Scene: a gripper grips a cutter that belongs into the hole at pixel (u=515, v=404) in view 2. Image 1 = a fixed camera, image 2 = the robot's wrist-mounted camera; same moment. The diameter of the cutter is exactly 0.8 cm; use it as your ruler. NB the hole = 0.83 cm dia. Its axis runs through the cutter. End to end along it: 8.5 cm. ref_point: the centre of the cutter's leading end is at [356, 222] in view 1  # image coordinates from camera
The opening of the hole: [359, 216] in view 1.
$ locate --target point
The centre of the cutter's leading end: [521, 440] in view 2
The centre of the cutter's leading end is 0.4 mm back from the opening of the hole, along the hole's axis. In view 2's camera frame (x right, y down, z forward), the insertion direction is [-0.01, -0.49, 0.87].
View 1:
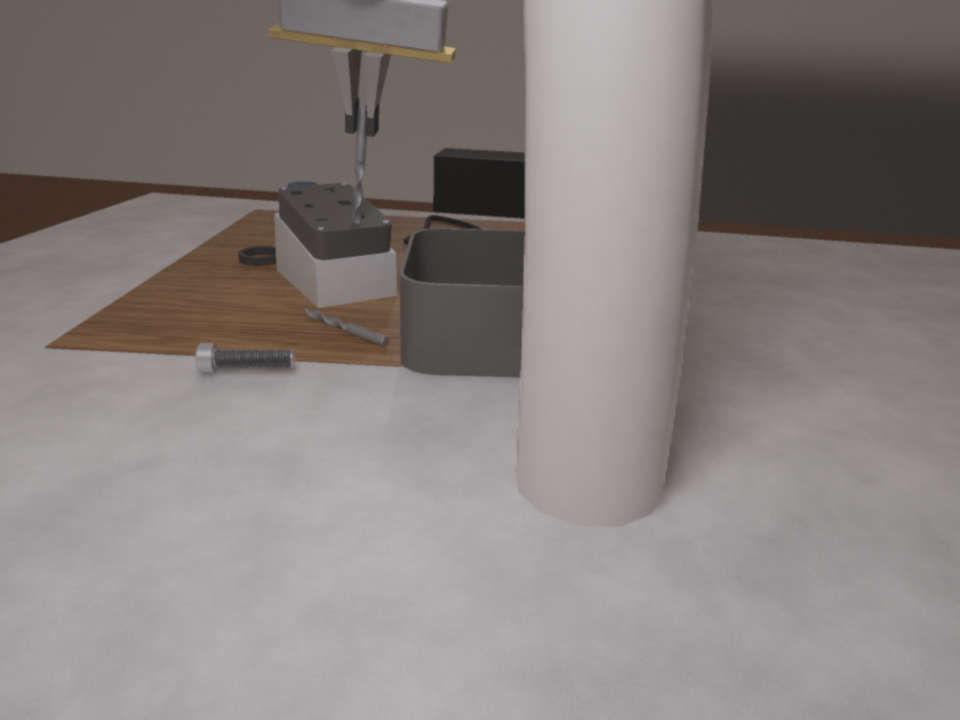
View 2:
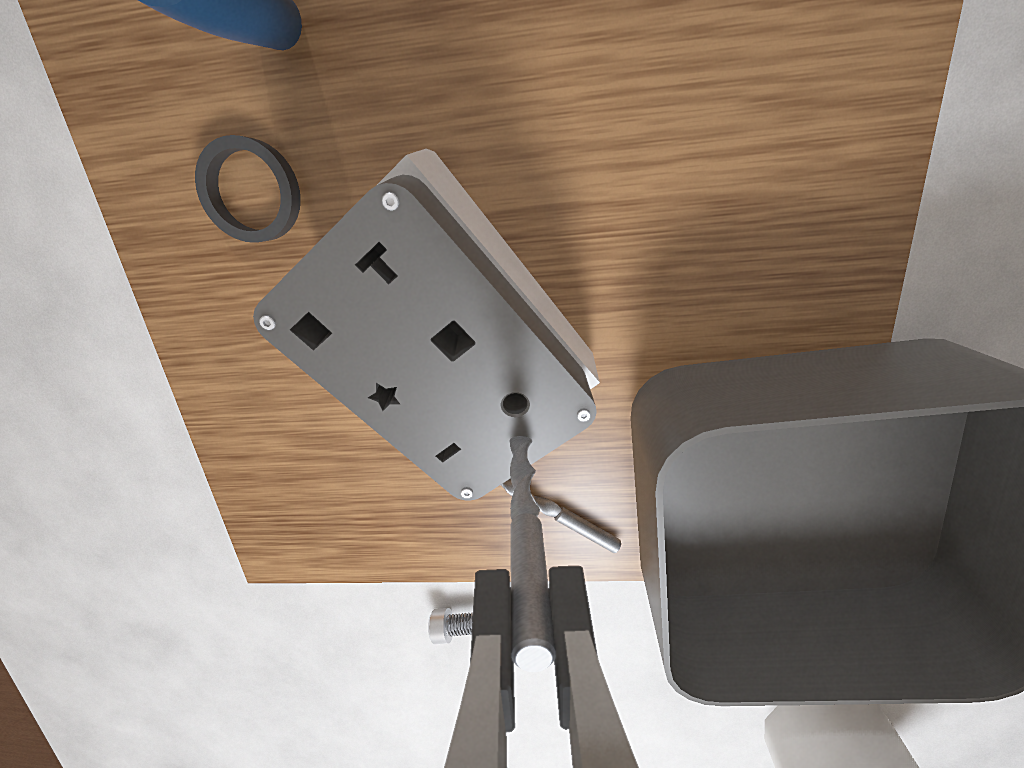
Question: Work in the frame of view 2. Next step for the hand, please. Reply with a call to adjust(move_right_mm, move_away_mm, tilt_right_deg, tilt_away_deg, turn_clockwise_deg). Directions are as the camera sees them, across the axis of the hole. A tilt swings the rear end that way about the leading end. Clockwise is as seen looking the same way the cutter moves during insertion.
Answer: adjust(-1.4, -14.4, 0, 9, 0)
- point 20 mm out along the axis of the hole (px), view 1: [359, 192]
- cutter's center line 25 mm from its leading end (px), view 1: [358, 190]
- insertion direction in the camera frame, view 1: [-0.12, 0.84, 0.53]
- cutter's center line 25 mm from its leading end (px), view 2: [523, 479]
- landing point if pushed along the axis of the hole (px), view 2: [521, 439]
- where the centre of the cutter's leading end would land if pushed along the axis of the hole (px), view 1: [356, 223]
